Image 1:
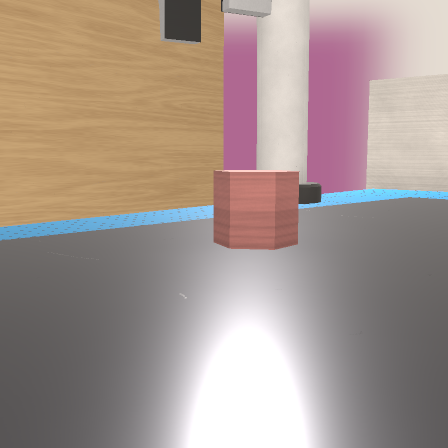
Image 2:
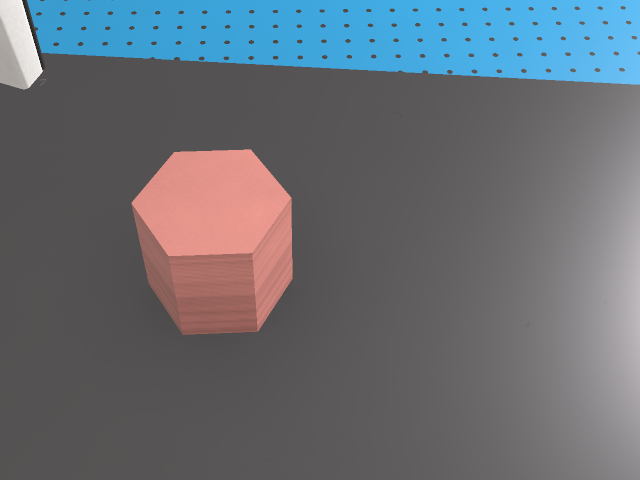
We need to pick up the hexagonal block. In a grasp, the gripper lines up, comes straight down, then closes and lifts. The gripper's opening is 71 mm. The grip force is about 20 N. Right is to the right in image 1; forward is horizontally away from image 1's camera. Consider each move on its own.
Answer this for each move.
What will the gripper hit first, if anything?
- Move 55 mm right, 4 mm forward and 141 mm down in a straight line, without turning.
The hexagonal block
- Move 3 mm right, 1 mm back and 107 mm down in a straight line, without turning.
Nothing
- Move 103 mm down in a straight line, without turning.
Nothing
